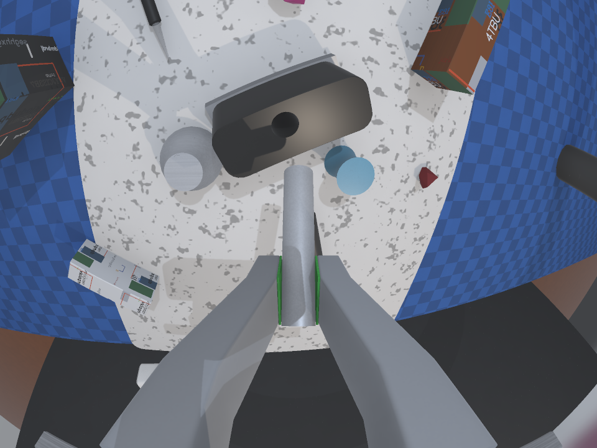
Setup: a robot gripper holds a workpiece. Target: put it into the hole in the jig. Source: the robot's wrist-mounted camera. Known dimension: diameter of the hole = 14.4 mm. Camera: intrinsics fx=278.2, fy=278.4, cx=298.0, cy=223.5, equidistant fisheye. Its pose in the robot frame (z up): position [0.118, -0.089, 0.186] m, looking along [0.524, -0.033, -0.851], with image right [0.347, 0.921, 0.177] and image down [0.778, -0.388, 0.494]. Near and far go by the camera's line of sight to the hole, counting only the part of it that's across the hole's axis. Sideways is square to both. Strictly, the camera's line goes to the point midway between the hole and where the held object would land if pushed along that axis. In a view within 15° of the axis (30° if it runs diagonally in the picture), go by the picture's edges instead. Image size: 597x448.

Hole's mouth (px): [285, 125]
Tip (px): [298, 172]
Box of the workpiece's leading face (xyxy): [284, 165, 312, 179]
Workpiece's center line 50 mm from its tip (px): [298, 279]
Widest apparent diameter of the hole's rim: 28 px
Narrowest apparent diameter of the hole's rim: 25 px
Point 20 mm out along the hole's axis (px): [294, 141]
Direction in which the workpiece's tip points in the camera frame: [0.00, -0.94, 0.34]
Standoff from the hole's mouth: 21.6 mm
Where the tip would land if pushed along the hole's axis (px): [288, 151]
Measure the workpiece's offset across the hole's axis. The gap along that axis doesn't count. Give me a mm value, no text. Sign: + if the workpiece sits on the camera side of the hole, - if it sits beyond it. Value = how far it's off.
-14.9
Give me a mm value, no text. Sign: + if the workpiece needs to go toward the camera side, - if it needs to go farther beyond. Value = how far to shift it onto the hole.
14.9
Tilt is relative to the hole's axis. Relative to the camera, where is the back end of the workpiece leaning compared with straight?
Away from the camera
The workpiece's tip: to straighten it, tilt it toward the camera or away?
Away, by 20°.
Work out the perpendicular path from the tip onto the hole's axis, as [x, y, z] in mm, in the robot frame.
[-14.9, 3.6, 3.6]
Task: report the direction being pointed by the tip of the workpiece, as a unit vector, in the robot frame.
[-0.55, 0.35, -0.76]
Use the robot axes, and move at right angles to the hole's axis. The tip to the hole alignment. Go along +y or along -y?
+y
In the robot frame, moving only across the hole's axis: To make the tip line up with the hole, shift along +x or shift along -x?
-x
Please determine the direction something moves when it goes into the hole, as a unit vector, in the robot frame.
[-0.23, 0.00, -0.97]
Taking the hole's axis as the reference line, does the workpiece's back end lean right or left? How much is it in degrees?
Left, 23°
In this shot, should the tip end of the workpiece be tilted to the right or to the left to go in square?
It should be tilted to the left.
